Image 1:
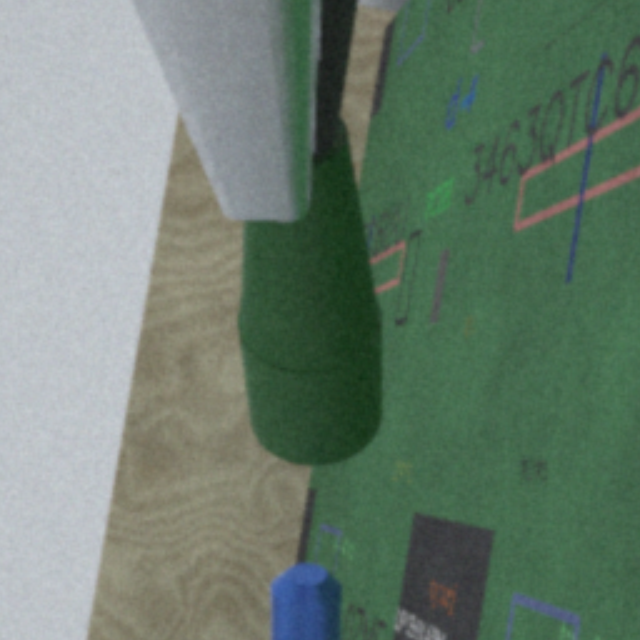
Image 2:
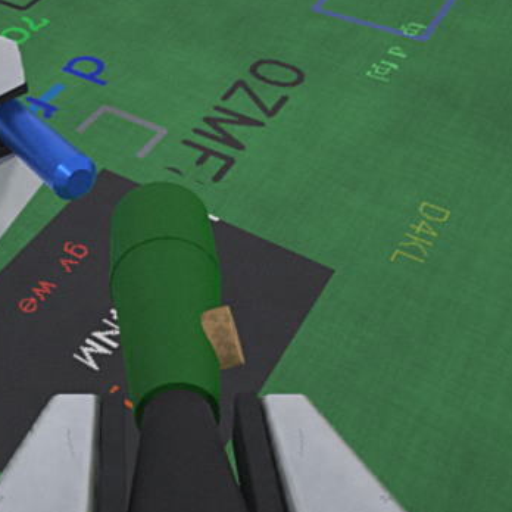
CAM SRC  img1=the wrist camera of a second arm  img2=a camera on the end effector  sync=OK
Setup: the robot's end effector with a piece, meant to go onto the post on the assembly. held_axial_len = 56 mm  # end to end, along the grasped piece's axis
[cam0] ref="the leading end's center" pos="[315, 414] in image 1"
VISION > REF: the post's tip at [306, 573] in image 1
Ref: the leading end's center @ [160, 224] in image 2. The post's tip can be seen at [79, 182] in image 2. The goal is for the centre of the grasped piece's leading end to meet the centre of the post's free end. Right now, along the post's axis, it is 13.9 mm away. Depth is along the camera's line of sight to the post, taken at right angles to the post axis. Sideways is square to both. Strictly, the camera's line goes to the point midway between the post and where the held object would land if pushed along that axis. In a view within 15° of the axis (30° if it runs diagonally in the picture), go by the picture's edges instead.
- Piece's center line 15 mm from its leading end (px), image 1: [307, 297]
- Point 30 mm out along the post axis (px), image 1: [309, 249]
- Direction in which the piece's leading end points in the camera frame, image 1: [0.08, 0.63, 0.77]
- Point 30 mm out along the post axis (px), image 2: [212, 301]
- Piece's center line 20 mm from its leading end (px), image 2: [169, 329]
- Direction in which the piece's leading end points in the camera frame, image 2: [0.00, -0.39, 0.92]
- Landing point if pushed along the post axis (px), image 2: [104, 177]
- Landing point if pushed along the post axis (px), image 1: [314, 554]

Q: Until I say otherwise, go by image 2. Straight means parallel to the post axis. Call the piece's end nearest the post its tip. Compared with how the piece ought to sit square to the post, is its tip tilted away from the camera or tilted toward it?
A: Away from the camera

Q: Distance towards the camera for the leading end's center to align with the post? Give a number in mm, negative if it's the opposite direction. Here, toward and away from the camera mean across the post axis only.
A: 2.8

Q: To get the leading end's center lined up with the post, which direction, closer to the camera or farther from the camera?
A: Closer

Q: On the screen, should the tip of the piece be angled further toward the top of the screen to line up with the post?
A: No

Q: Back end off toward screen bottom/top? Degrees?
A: Toward screen bottom, 21.4°

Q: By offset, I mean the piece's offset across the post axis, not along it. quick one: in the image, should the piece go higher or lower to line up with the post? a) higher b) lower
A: b

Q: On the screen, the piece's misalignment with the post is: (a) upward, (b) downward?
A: (a) upward
